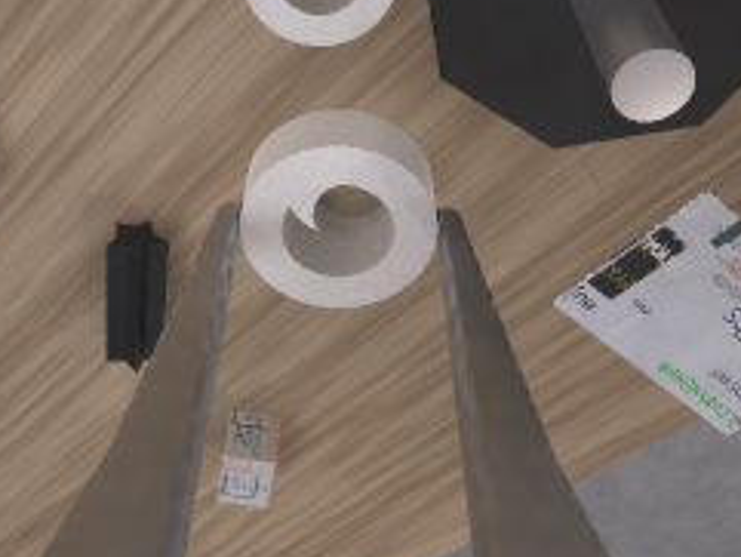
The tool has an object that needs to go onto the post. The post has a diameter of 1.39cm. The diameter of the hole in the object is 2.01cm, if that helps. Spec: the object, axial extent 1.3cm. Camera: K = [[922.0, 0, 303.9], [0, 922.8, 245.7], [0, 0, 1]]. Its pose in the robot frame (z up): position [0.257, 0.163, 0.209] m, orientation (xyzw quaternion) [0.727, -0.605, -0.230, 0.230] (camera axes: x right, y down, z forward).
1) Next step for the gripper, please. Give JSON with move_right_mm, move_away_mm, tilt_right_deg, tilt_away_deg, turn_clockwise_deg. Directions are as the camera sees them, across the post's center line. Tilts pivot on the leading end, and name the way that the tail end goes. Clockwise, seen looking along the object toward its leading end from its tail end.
{"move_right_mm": 57.5, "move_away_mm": -7.9, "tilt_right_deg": -1, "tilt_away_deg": 1, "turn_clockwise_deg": 0}
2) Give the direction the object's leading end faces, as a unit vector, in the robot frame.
[-0.03, 0.01, -1.00]
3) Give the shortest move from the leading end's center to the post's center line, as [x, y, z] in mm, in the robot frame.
[31.7, -48.5, 0.0]
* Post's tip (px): (652, 85)
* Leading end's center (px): (339, 191)
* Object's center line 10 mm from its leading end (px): (338, 221)
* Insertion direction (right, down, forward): [0.06, -0.61, 0.79]
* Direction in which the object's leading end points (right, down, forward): [0.04, -0.59, 0.80]
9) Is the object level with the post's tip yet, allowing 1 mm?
Yes
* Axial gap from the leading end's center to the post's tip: 0.6 mm
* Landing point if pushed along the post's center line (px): (339, 189)
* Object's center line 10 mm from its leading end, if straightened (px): (337, 222)
